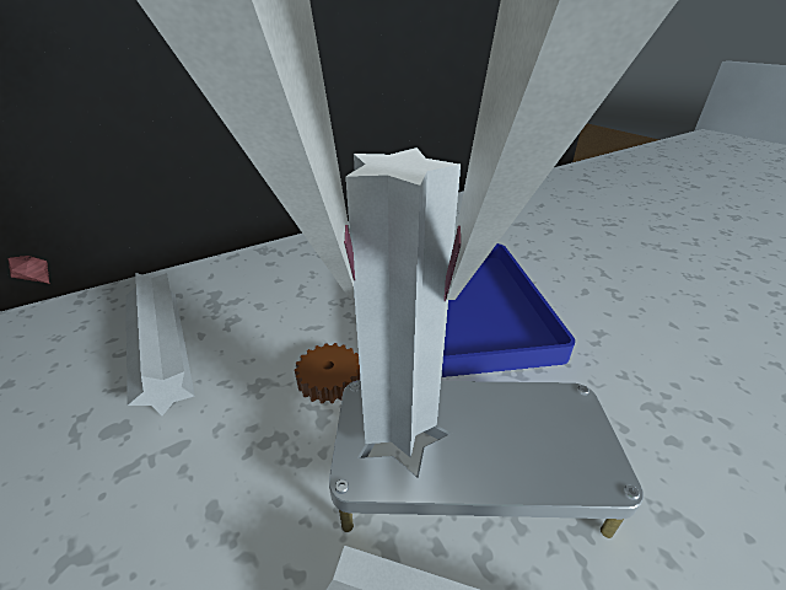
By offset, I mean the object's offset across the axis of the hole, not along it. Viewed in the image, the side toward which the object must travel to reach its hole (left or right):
Right
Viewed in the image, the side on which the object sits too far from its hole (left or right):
Left
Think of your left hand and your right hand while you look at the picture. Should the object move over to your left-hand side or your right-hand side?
It should move over to the right-hand side.
